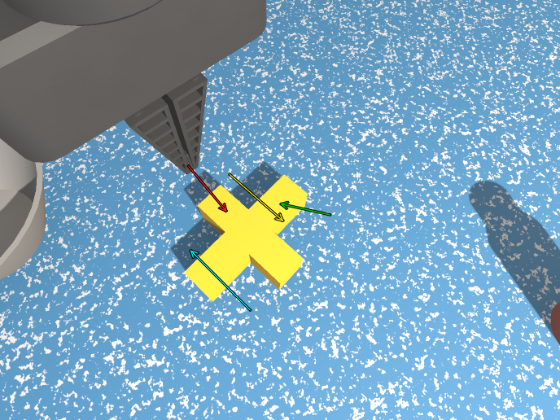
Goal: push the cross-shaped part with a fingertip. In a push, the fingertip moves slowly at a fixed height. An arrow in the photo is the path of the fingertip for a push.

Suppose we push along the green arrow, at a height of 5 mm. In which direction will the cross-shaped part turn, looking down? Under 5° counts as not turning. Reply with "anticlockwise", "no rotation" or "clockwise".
anticlockwise
